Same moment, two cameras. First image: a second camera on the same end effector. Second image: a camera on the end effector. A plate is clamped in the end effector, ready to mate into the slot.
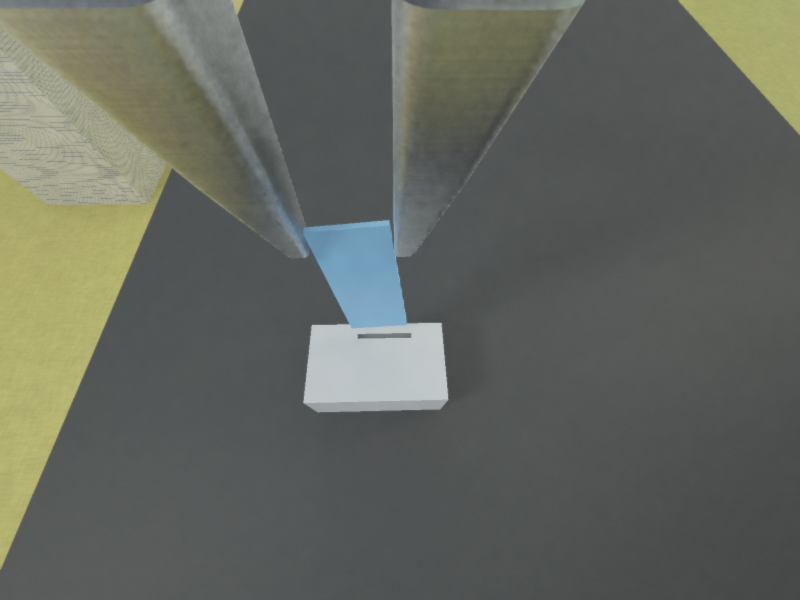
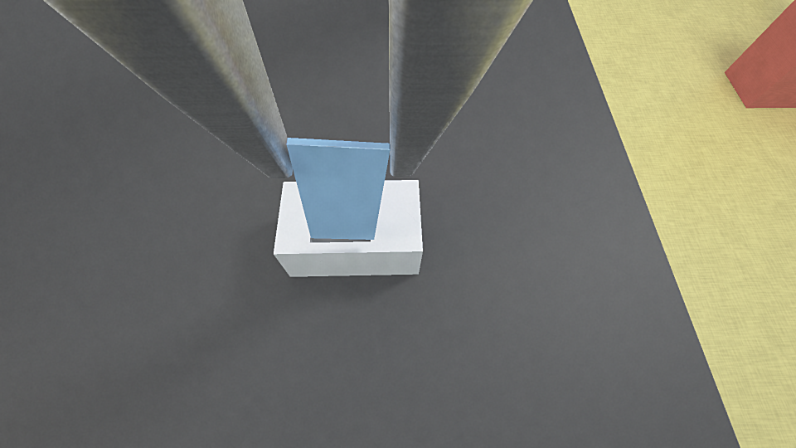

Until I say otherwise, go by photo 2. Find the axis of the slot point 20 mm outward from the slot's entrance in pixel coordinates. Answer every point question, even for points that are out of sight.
(334,221)
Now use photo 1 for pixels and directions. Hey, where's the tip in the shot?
(379,325)
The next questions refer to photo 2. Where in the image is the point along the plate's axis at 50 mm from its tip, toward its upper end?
(340,186)
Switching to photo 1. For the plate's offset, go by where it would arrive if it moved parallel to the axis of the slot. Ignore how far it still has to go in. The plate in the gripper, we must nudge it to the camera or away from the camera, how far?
To the camera, 3.1 mm.
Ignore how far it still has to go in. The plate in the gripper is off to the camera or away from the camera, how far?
Away from the camera, 3.1 mm.
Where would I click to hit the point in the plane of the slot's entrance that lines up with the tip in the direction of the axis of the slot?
(380,331)
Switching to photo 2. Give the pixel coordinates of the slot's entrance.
(340,239)
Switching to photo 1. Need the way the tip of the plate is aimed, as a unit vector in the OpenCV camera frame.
[0.10, 0.51, 0.85]
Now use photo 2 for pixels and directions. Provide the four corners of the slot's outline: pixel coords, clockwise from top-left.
(310,237), (370,236), (370,241), (309,242)
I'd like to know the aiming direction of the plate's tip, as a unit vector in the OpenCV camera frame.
[-0.12, 0.39, 0.91]
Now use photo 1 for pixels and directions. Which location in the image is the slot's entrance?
(384,335)
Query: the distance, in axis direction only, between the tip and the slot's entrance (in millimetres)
9.3 mm
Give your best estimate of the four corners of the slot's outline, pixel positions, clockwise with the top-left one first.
(357,333), (411,332), (411,337), (357,338)
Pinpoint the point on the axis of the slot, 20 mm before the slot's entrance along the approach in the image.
(383,322)
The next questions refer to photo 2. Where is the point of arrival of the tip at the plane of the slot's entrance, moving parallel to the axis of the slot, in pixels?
(345,244)
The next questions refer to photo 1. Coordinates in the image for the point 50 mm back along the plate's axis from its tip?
(361,271)
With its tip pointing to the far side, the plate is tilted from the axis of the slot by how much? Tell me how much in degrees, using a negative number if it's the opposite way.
-5
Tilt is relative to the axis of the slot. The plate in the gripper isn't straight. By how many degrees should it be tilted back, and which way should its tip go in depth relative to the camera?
5°, tip away from the camera
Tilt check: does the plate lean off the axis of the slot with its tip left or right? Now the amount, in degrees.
Right, 6°
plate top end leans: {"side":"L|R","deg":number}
{"side":"L","deg":6}
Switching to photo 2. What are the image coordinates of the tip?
(342,236)
